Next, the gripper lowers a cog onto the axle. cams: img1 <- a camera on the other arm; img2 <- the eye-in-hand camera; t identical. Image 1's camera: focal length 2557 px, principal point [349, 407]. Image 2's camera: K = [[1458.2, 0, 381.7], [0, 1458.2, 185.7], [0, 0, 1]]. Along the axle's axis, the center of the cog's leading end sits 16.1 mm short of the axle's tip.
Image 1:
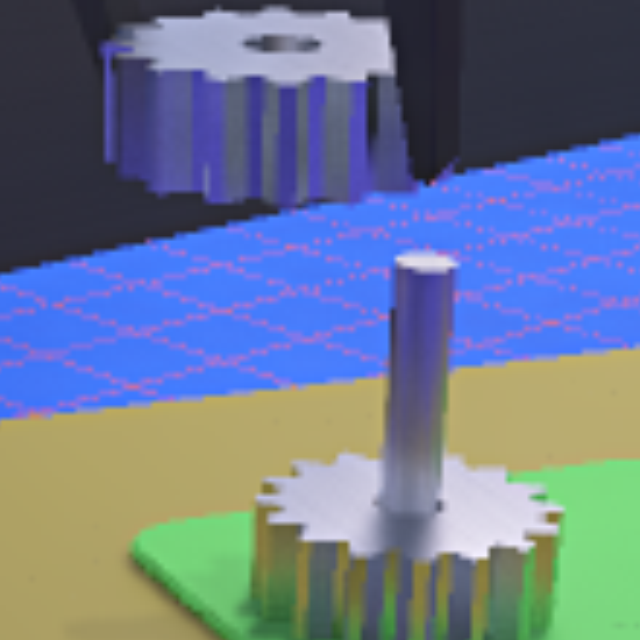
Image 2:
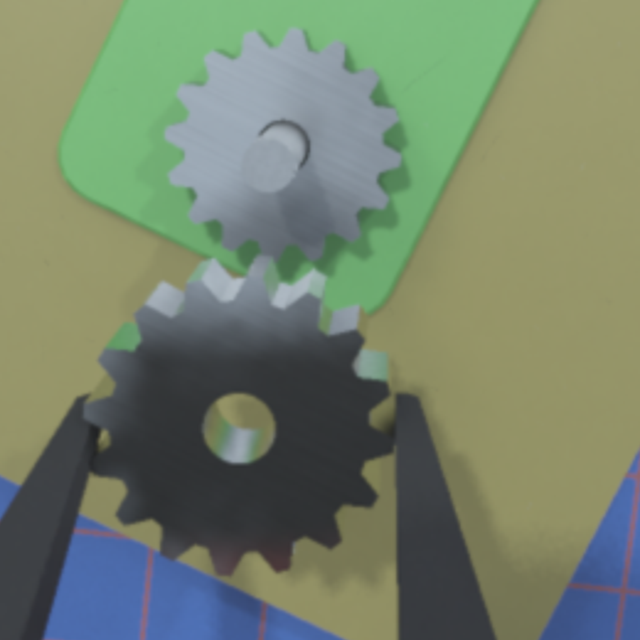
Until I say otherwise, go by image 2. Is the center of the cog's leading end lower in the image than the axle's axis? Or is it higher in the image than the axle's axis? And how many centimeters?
Lower, 2.79 cm
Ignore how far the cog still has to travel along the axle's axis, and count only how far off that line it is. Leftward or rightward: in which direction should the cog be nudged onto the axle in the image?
Rightward
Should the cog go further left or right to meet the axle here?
right
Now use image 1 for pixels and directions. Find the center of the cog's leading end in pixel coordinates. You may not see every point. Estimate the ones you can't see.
[280, 160]
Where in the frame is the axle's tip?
[426, 261]
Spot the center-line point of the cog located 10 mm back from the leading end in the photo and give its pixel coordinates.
[281, 67]
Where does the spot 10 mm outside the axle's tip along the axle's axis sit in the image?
[431, 177]
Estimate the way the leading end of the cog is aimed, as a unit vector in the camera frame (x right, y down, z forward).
[-0.03, 0.94, 0.34]
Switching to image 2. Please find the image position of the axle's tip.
[268, 165]
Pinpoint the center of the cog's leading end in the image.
[249, 397]
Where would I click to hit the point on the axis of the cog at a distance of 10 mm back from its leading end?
[241, 422]
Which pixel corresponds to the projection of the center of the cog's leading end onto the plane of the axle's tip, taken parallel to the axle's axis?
[260, 367]
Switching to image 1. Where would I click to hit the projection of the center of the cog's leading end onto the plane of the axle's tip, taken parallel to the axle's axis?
[272, 307]
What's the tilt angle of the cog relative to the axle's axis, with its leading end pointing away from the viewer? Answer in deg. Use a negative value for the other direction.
1
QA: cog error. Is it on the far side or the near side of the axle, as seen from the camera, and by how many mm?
Near side, 22.4 mm
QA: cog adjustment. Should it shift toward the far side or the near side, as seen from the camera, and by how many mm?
Far side, 22.4 mm
